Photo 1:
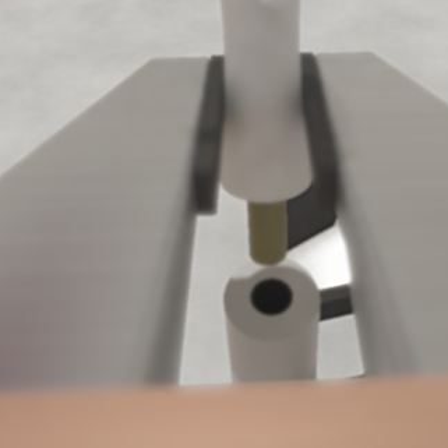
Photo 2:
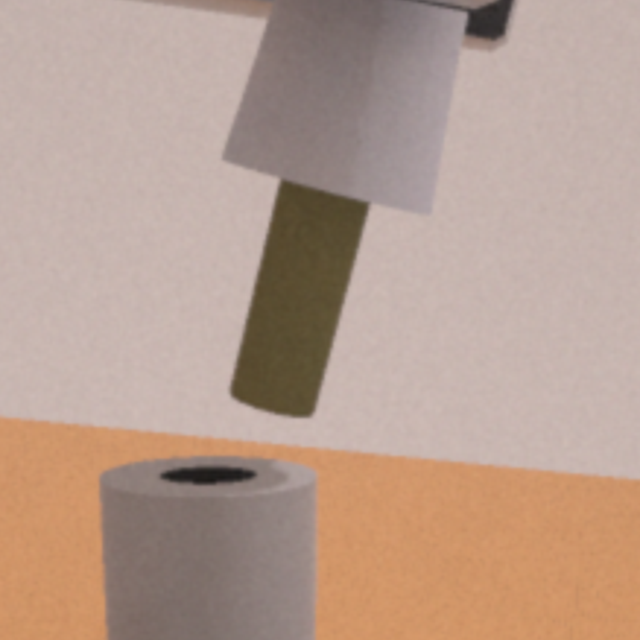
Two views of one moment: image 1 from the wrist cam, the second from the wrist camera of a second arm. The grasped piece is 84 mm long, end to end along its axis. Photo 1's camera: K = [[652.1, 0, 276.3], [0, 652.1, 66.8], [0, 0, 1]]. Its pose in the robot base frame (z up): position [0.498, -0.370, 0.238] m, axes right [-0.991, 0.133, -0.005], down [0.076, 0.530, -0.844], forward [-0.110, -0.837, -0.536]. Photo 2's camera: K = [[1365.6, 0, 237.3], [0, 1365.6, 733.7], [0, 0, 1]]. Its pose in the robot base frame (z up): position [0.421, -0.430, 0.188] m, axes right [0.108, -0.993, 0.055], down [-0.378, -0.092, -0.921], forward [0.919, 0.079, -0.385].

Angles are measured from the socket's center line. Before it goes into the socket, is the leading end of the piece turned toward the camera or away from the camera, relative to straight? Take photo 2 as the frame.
away

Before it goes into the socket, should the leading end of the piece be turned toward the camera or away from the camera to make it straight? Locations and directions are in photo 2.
toward

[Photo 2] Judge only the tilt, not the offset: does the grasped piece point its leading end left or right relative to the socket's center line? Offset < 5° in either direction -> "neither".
Left

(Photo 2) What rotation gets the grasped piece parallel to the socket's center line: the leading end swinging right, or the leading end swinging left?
Right

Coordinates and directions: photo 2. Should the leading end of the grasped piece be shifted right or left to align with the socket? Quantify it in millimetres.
Left, 3 mm

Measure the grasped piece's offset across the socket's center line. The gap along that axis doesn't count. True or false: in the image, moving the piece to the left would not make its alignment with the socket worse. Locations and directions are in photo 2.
True

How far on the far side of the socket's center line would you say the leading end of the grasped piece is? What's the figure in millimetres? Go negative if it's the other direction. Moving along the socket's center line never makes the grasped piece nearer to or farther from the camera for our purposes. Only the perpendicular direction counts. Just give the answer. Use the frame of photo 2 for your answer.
0
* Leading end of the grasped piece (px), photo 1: [268, 254]
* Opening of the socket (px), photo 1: [271, 296]
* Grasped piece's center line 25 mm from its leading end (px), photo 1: [262, 60]
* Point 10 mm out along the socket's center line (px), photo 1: [270, 242]
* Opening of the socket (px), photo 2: [208, 475]
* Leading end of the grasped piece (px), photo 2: [271, 405]
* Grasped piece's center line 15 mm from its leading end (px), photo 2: [350, 92]
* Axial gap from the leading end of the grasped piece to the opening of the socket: 4 mm
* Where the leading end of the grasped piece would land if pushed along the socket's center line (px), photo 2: [271, 476]
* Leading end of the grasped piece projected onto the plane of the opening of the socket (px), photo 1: [268, 273]
